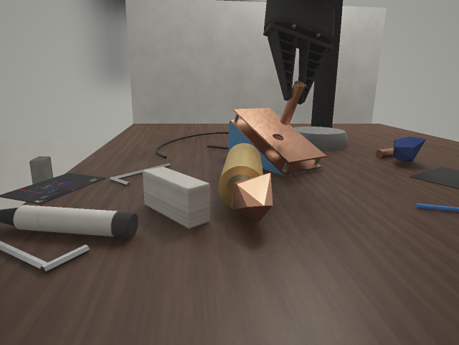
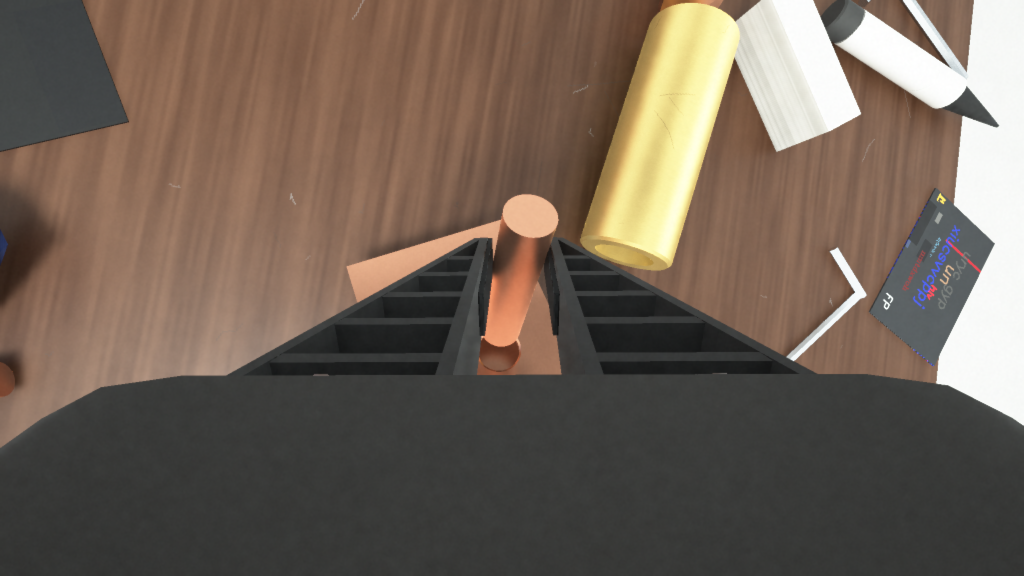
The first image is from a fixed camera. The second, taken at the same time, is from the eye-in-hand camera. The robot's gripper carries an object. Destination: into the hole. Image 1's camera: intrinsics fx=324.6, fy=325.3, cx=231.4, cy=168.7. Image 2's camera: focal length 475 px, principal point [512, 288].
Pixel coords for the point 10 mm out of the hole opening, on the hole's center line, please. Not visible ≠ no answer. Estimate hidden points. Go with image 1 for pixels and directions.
[281, 130]
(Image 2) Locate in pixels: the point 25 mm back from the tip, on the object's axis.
[511, 286]
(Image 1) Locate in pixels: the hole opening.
[278, 136]
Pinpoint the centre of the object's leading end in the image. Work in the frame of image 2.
[500, 328]
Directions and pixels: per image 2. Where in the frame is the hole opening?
[498, 349]
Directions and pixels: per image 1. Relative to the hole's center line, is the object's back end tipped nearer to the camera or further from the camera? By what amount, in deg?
9 degrees nearer
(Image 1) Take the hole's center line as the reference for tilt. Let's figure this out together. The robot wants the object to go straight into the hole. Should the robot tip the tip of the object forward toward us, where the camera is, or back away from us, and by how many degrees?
Forward toward us, 9 degrees.
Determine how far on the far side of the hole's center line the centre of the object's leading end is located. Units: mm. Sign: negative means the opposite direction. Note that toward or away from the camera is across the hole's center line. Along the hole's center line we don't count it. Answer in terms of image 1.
0.3
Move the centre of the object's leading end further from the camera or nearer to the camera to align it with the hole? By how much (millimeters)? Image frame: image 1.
0.3 mm nearer
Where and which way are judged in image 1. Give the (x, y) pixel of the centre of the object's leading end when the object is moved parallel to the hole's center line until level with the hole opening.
[279, 137]
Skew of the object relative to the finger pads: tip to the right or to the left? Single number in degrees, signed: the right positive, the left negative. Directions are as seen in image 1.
9
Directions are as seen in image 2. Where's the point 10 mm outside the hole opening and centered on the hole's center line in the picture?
[500, 341]
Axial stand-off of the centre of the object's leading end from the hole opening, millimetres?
22.6 mm
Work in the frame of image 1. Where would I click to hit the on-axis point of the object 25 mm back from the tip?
[291, 105]
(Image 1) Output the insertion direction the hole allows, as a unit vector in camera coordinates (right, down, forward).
[-0.25, 0.79, 0.56]
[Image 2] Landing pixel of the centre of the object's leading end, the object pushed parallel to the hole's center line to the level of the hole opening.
[496, 349]
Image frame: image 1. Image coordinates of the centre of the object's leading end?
[284, 121]
